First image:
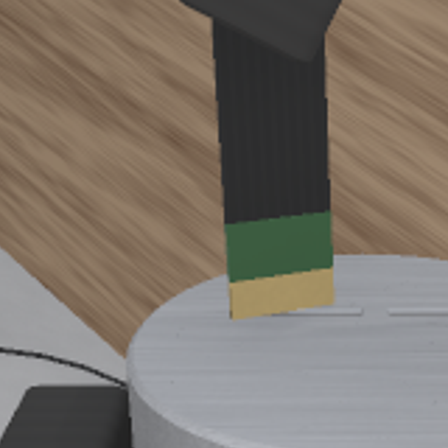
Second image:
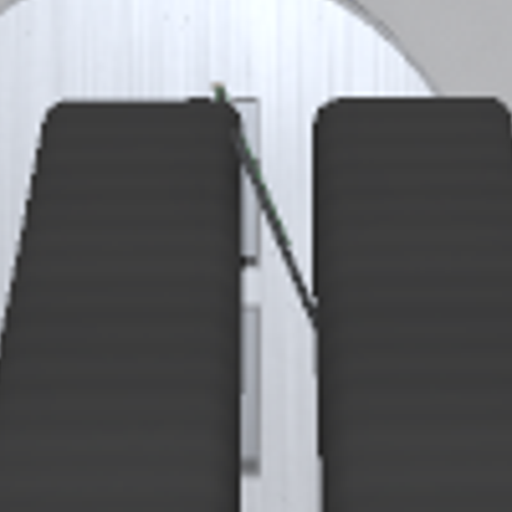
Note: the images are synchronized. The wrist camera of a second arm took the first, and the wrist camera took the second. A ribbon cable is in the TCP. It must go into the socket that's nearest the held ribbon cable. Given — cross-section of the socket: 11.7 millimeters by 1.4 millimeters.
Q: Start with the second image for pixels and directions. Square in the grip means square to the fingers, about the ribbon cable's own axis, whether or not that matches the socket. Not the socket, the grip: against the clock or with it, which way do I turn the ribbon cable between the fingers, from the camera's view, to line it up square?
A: with

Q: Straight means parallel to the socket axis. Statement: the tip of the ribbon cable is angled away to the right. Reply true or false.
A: false

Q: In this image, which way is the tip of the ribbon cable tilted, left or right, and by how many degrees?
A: Left, 3.4 degrees

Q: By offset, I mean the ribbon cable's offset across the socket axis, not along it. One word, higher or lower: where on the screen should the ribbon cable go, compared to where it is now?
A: lower

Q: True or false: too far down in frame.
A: False

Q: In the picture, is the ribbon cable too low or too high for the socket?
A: It's too high in the picture.

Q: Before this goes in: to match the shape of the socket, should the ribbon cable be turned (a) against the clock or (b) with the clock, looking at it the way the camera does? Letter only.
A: b

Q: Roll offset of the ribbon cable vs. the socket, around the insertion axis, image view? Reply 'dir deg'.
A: ccw 22.7

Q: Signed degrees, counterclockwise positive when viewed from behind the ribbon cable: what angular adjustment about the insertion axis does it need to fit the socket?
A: -22.7
